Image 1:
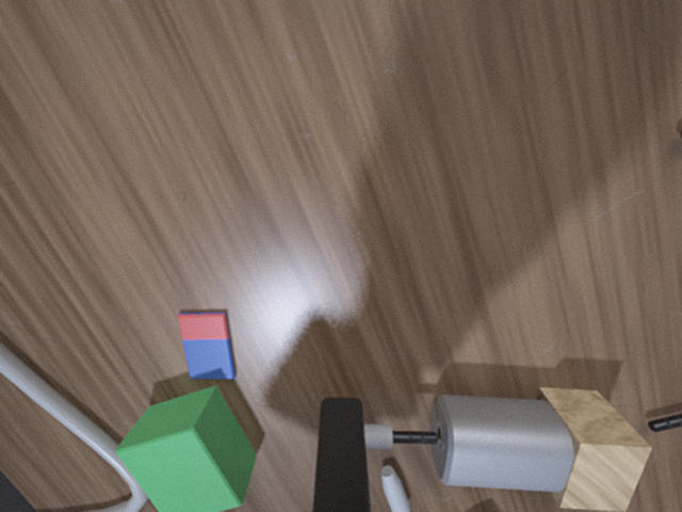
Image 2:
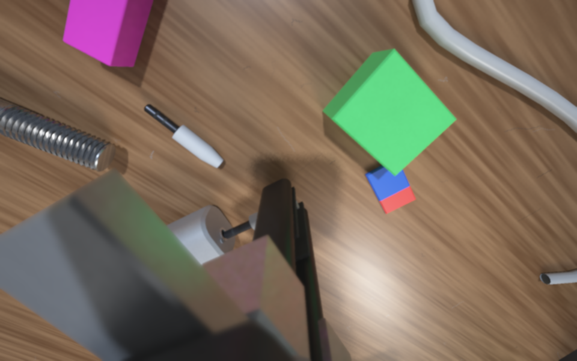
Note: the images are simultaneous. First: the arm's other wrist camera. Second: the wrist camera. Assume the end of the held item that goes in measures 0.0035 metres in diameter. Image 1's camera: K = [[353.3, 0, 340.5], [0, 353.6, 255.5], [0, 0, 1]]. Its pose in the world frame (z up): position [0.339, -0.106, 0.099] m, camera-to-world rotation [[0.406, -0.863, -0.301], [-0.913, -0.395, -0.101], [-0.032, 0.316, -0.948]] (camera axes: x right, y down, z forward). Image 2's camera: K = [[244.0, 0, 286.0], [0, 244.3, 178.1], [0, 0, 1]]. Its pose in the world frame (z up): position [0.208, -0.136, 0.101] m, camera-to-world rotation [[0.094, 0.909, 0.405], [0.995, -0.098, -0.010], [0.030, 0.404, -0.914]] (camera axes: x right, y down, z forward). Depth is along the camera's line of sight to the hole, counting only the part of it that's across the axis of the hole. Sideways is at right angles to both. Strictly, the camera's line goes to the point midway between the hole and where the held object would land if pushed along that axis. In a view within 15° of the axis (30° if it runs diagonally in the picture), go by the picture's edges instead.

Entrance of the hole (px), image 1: [439, 432]
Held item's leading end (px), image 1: [436, 437]
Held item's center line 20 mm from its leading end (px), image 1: [371, 436]
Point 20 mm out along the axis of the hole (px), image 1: [374, 428]
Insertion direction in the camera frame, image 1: [1.00, 0.05, -0.02]
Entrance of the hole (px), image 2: [224, 233]
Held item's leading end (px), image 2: [225, 235]
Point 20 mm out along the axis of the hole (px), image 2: [263, 215]
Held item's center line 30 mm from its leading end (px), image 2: [286, 207]
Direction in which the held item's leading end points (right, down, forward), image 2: [-0.88, 0.43, 0.19]
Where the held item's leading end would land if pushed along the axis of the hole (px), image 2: [222, 236]
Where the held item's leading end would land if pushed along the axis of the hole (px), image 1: [440, 438]

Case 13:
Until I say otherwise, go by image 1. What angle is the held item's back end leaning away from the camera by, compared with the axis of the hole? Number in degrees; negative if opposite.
-1

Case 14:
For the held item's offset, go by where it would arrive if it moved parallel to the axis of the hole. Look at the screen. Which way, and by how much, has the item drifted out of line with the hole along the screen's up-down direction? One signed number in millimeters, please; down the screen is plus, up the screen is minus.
+1 mm

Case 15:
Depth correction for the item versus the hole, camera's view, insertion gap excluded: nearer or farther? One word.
farther

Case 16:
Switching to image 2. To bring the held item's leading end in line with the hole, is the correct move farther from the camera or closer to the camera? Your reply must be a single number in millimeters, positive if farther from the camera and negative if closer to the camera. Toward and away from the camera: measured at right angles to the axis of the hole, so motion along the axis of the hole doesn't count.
+2

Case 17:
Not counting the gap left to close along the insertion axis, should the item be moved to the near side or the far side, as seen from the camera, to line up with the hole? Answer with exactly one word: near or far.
far
